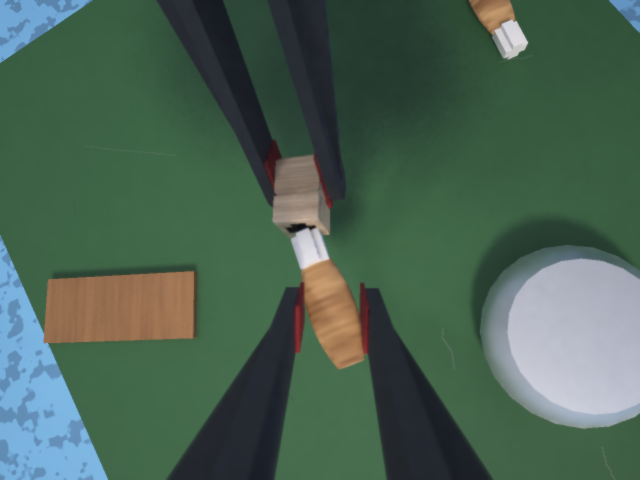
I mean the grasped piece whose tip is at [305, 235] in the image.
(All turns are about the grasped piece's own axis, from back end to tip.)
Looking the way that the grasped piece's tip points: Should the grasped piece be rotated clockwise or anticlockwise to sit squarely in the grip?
Clockwise
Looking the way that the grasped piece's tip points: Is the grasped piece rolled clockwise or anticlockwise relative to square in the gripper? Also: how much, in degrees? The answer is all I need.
13 degrees anticlockwise
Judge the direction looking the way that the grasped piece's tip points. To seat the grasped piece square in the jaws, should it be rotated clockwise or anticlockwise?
Clockwise
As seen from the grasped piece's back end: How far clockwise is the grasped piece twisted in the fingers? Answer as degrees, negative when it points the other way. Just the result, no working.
-13
